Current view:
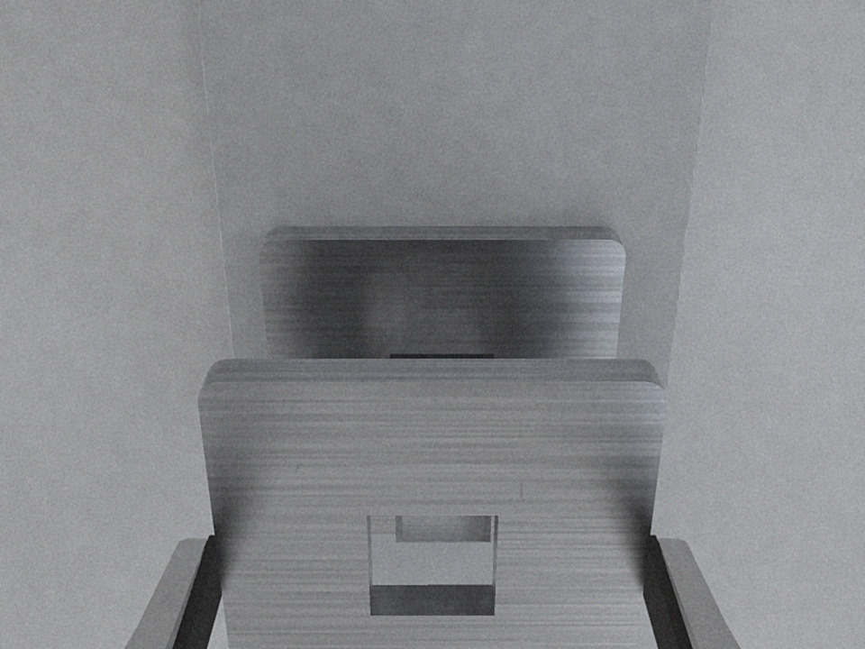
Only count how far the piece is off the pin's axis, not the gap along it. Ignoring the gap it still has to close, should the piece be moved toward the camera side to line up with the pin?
Yes
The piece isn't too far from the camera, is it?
Yes, it is.
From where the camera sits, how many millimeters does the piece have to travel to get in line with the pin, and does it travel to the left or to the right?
1.4 mm, to the right
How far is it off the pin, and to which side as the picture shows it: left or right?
1.4 mm to the left
